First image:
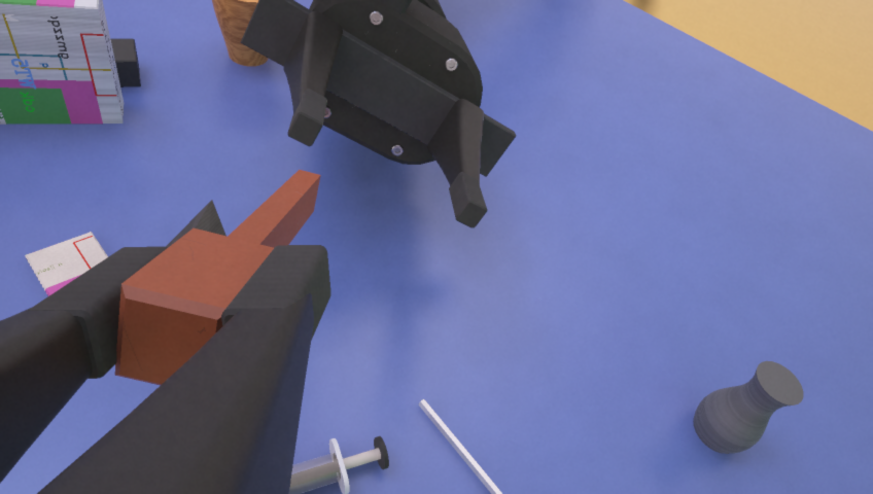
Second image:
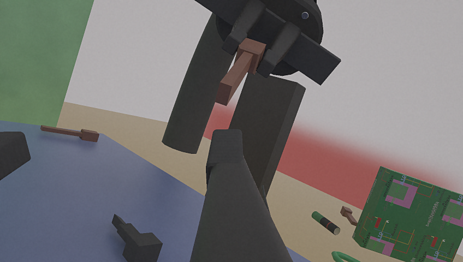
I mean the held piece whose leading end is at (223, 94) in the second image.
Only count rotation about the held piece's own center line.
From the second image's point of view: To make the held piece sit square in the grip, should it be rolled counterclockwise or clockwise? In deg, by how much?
clockwise, 16°
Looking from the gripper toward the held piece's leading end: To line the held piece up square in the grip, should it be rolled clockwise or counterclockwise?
counterclockwise
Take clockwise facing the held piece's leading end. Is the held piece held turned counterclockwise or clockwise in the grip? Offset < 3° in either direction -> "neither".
counterclockwise
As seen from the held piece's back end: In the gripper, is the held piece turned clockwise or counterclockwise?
clockwise
